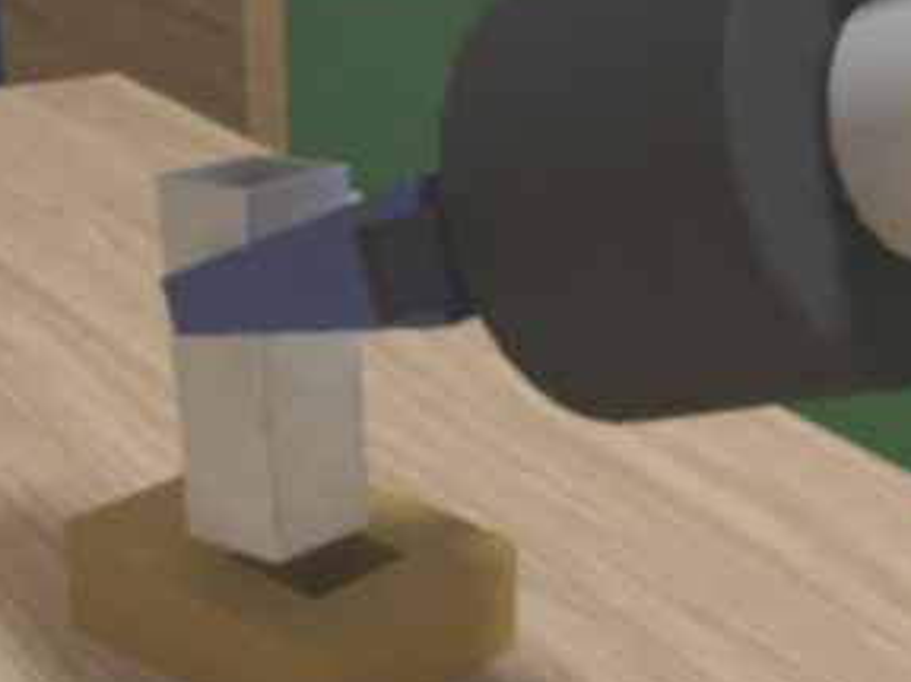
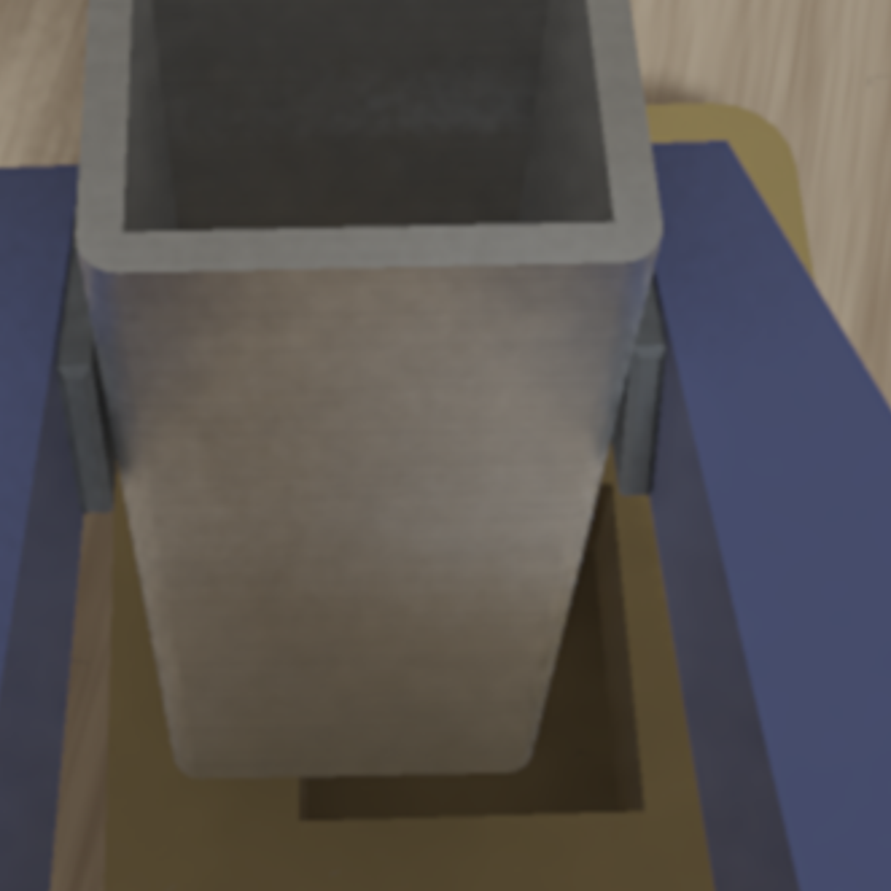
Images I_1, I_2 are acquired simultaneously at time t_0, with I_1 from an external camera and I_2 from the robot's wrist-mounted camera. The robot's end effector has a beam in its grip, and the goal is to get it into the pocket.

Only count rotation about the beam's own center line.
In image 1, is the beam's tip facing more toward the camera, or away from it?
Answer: away
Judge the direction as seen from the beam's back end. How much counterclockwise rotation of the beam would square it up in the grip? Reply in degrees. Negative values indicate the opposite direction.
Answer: 0
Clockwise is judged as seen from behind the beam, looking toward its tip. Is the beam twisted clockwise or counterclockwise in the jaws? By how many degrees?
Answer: 0 deg
